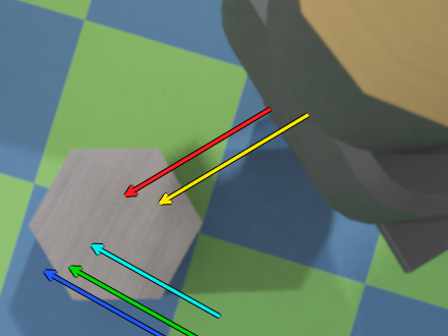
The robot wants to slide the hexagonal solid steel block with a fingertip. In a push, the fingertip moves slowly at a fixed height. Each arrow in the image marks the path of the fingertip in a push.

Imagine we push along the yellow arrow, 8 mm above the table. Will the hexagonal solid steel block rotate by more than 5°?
No.
